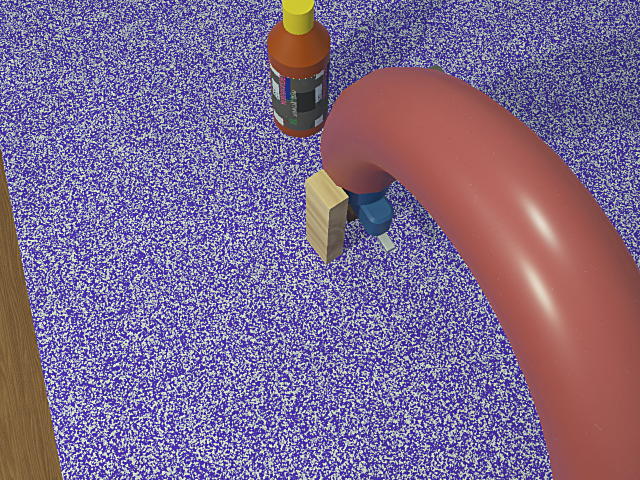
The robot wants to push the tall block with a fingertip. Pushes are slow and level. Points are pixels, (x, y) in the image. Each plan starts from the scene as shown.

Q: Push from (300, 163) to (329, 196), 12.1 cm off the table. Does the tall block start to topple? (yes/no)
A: yes

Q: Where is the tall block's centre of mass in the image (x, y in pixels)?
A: (325, 219)

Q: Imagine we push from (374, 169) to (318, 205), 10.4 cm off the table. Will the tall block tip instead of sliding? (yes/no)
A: yes
